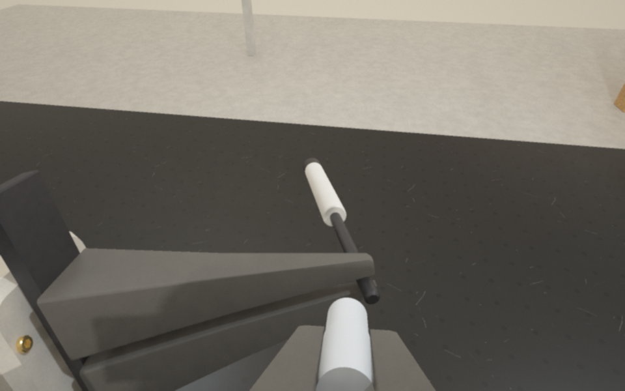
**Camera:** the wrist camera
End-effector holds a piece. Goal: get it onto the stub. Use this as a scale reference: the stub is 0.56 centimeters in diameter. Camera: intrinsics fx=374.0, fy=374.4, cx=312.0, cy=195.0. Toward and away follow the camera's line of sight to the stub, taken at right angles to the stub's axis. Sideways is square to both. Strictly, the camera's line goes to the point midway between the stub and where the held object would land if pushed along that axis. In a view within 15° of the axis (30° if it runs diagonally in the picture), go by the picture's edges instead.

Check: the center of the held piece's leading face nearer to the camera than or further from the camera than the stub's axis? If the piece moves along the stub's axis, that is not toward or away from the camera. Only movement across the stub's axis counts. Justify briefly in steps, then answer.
Leading end at [347, 315], stub at [372, 299]
Gap along the axis ≈ 11.5 mm
Pushed straight on, it lands at [339, 292]
Its miss has a component of 18.7 px nearer to the camera
Scale that way ≈ 2.39 px/mm
Offset = 18.7 / 2.39 = 7.8 mm
Answer: Nearer
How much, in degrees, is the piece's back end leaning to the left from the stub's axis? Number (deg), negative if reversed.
9
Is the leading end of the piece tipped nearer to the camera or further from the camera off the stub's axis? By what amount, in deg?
Further, 17°
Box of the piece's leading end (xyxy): [327, 297, 366, 333]
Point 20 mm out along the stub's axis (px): [392, 342]
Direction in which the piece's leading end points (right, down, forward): [0.10, -0.16, 0.98]
